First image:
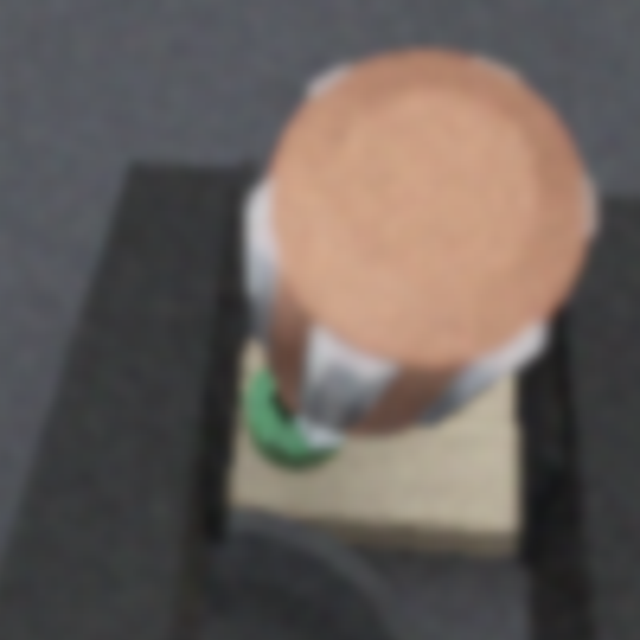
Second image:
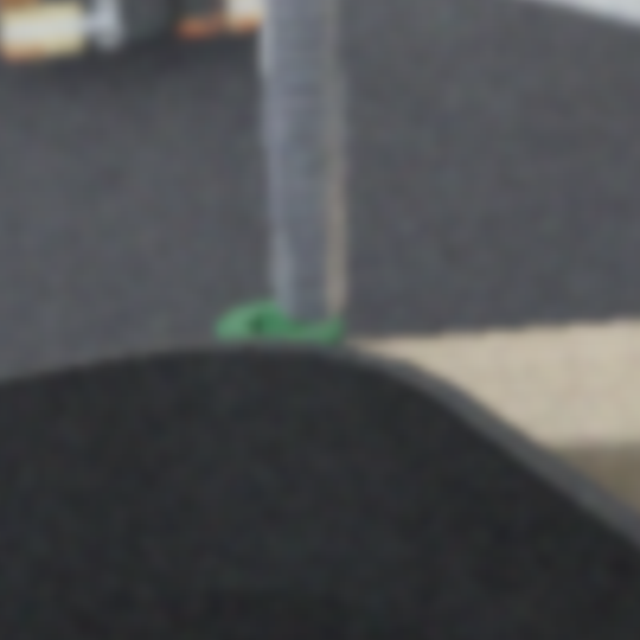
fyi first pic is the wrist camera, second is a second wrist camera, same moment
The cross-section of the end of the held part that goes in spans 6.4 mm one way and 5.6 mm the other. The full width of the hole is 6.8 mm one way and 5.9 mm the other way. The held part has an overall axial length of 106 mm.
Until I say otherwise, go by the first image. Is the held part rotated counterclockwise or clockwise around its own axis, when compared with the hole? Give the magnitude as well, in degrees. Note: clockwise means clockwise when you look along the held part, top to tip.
Hard to tell from this view: somewhere between 7 deg clockwise and 21 deg counterclockwise. I'd look again from closer, or from another side.
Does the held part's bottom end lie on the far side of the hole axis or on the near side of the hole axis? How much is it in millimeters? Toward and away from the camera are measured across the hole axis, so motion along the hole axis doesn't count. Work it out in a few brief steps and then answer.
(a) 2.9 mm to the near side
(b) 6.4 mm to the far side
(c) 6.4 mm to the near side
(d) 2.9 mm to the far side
The first image: tip at (324, 419), hole at (298, 399)
The second image: tip at (310, 307), hole at (279, 322)
Let g be the gap along the axis, d the offset away from the first image's camera, and s the offset to the right in the first image
s ≈ 3.0 mm
In the first image it looks -2.0 mm out along the axis: 0.33 g + 0.94 d - 0.02 s = -2.0
In the second image it looks 1.1 mm out along the axis: 0.93 g + 0.37 d - 0.02 s = 1.1
Solving: g = 2.4 mm, d = -2.9 mm
Answer: a
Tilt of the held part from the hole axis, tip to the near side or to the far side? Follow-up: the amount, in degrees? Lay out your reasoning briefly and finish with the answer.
Tip at (324, 419)
50 mm back along its center line: (356, 355)
If it were straight, that would be at (346, 225)
The difference has a component of 122.9 px to the near side
At about 11.4 px/mm, that's 122.9 / 11.4 = 10.8 mm
Its top leans asin(10.8 / 50) = 12° that way, so its tip points to the far side
Answer: Far side, 12 deg
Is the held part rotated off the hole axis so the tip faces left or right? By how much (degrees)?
Left, 2 deg
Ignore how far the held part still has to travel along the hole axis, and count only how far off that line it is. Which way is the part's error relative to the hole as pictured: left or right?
Right
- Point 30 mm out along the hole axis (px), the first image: (305, 295)
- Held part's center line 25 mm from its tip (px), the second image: (301, 58)
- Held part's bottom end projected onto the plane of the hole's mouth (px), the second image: (311, 332)
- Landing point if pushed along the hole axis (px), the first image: (323, 426)
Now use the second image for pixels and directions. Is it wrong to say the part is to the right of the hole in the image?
No
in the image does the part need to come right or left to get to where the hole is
left
